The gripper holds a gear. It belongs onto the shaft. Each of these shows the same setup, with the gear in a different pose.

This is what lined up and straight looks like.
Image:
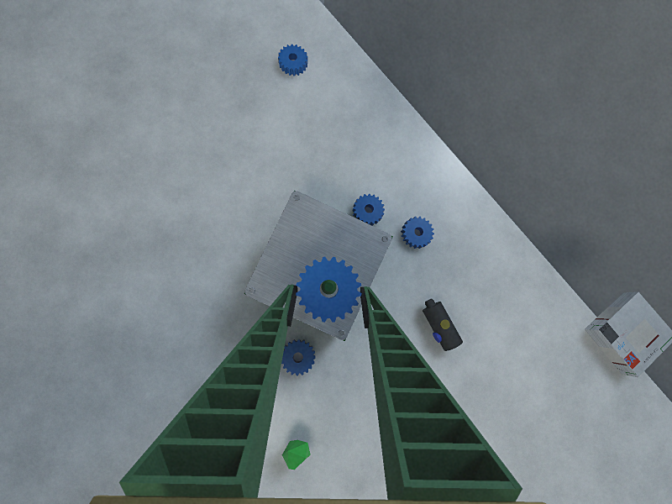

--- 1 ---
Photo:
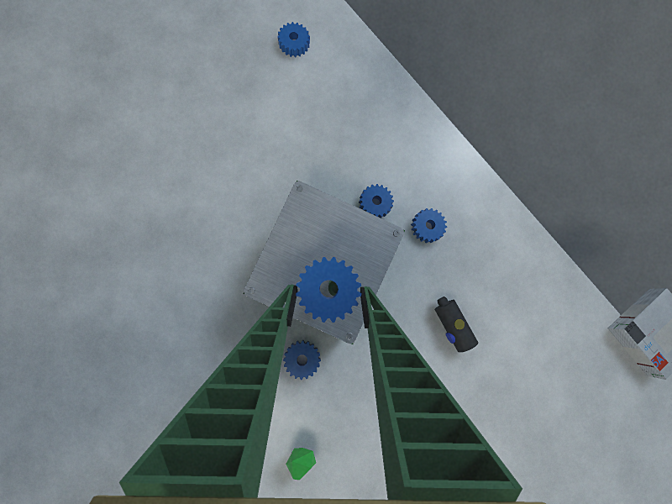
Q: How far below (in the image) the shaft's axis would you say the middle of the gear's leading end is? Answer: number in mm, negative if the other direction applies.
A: -0.1

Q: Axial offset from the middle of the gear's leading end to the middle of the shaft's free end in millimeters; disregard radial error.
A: Can't tell exactly when looking along the axis: about 0 to 5 mm. A side view would help.

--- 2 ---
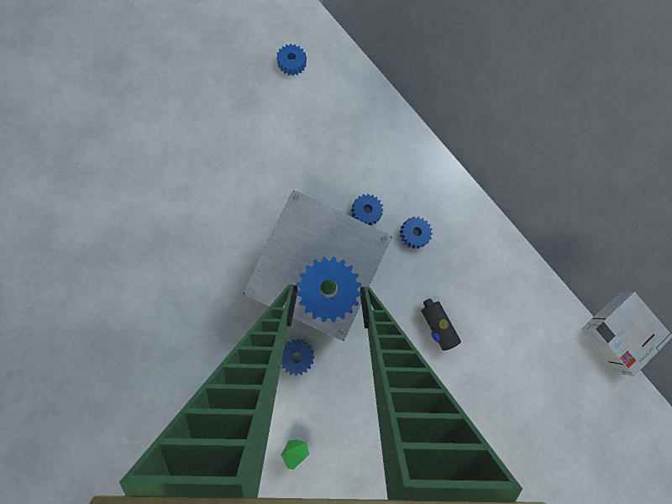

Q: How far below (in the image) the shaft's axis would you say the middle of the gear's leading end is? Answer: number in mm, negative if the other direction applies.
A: -0.1

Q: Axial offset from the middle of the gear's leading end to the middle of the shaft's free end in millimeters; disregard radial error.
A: Can't tell exactly when looking along the axis: about 7 to 28 mm. A side view would help.

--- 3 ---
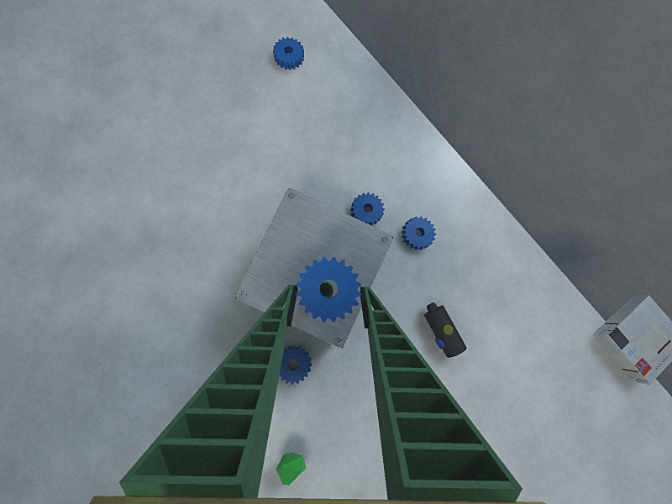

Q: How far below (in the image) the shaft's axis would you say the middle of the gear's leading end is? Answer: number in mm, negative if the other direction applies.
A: -1.9

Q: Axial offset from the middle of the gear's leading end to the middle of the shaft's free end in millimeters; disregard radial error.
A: Can't tell exactly when looking along the axis: about 0 to 11 mm. A side view would help.

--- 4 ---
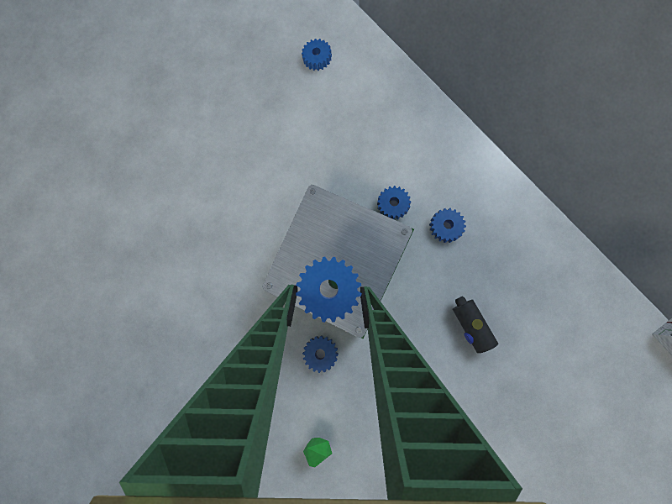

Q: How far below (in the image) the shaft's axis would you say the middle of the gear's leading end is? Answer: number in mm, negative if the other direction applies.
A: 3.7

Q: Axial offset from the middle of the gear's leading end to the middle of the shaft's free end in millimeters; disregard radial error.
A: Can't tell exactly when looking along the axis: about 0 to 20 mm. A side view would help.

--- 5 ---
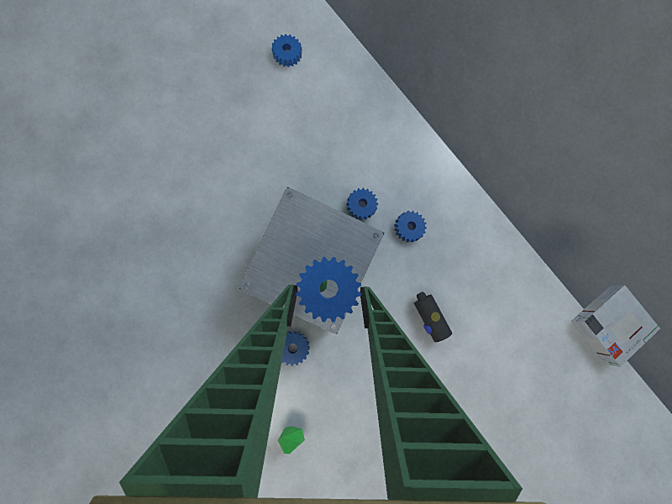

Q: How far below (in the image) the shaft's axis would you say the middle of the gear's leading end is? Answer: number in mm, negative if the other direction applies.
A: -0.6

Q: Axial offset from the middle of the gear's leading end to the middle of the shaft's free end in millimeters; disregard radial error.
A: Can't tell exactly when looking along the axis: about 14 to 35 mm. A side view would help.

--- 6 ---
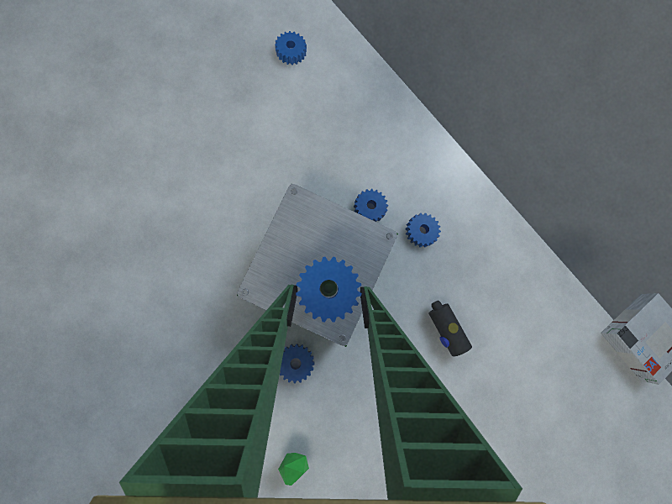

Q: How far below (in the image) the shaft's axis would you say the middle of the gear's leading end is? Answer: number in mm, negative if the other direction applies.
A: 0.1

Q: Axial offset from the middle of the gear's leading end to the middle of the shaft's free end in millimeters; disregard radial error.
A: Can't tell exactly when looking along the axis: about 0 to 7 mm. A side view would help.

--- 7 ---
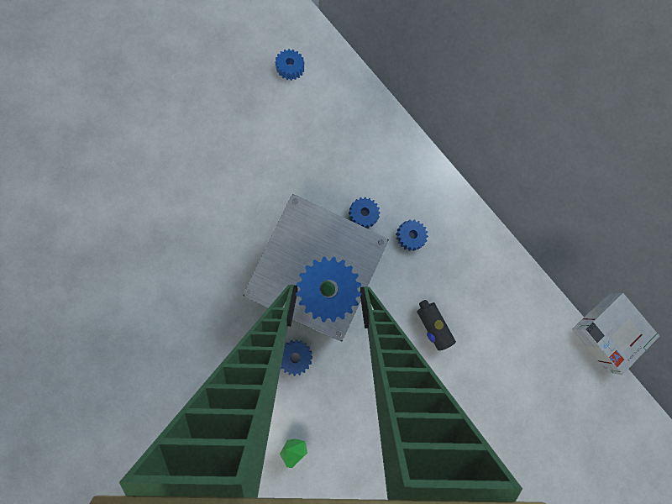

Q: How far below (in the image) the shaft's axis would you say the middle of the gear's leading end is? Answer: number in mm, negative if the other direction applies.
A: -1.8

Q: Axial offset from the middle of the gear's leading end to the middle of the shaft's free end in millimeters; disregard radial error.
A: Can't tell exactly when looking along the axis: about 13 to 34 mm. A side view would help.
